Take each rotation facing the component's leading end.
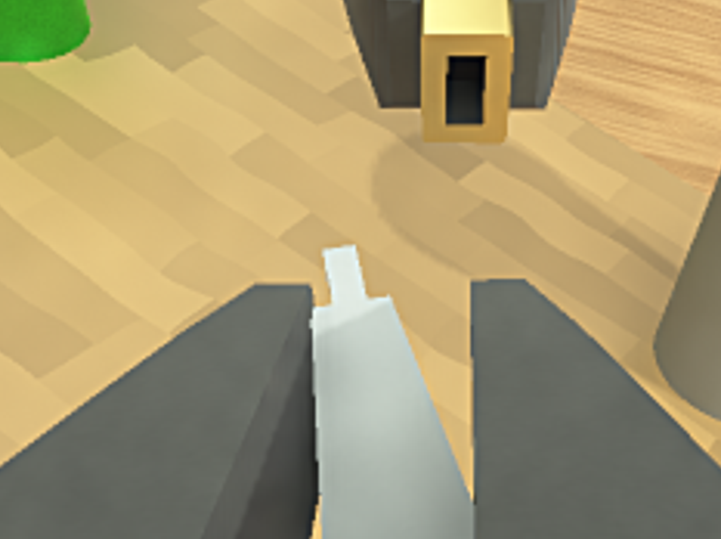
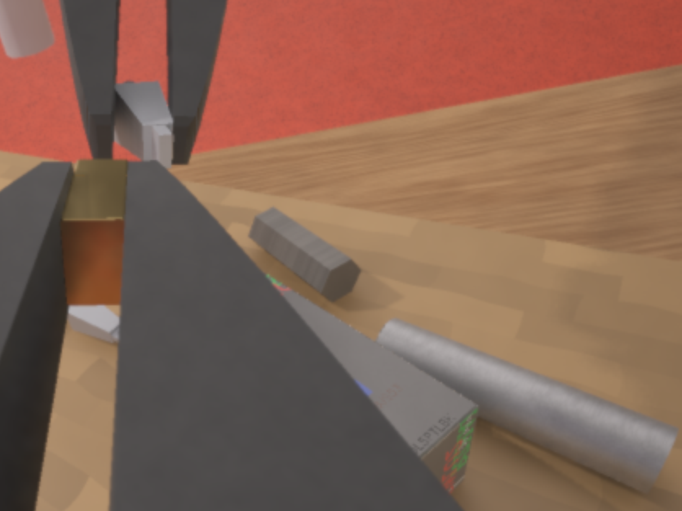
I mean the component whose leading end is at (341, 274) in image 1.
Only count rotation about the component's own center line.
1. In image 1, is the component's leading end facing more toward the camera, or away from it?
Away
